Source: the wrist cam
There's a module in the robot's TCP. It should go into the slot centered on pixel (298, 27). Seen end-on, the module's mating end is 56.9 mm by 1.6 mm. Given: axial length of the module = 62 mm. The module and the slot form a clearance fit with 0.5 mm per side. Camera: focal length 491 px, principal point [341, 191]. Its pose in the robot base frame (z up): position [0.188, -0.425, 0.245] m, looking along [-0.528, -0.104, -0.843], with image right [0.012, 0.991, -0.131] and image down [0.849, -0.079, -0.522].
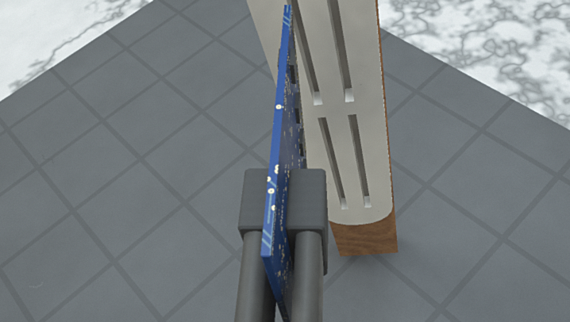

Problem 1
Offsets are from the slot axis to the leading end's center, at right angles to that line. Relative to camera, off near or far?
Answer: Far
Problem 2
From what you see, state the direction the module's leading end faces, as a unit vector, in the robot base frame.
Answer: [-1.00, 0.01, 0.00]
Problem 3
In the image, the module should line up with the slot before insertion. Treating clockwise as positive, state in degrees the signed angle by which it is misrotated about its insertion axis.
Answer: +8°
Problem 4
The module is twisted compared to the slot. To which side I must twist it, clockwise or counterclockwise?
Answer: Counterclockwise
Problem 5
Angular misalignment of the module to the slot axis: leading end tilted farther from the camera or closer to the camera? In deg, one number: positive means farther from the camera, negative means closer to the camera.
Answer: 0
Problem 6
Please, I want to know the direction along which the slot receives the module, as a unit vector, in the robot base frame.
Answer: [-1.00, 0.00, 0.00]
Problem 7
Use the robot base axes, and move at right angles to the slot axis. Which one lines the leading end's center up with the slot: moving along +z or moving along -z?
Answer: +z
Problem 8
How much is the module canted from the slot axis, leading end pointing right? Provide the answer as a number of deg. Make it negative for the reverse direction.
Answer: 1
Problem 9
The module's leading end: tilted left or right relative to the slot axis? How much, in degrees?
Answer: Right, 1°
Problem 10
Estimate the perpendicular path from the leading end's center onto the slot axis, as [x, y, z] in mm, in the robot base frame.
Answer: [0.0, 3.8, 17.4]
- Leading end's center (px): [297, 92]
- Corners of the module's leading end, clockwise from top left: [284, 7], [291, 7], [306, 151], [301, 151]
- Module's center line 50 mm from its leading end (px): [286, 258]
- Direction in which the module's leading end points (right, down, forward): [0.00, -0.85, 0.53]
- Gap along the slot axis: 5 mm
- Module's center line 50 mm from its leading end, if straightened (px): [289, 258]
